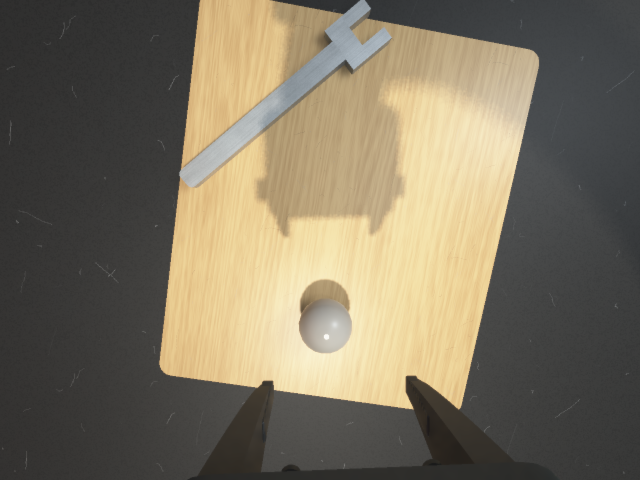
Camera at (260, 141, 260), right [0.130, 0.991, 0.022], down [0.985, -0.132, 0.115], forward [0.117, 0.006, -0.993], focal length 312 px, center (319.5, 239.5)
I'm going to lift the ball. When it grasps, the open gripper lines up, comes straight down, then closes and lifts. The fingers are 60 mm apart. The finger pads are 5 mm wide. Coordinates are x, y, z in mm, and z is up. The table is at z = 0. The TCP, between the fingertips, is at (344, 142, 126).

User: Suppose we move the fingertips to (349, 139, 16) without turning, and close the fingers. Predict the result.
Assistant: It's held firmly, and lifts cleanly.

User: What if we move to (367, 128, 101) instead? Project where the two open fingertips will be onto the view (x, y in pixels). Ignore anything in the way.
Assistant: (260, 403) and (370, 400)

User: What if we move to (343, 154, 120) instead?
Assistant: (300, 374) and (426, 370)

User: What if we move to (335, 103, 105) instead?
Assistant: (200, 359) and (316, 355)

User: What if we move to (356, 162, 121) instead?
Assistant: (319, 400) and (444, 395)

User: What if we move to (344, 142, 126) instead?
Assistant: (274, 388) and (405, 383)

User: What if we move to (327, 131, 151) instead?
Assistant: (229, 388) and (391, 383)

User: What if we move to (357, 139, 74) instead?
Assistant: (281, 359) and (377, 356)

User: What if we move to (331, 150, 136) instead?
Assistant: (285, 371) and (428, 366)
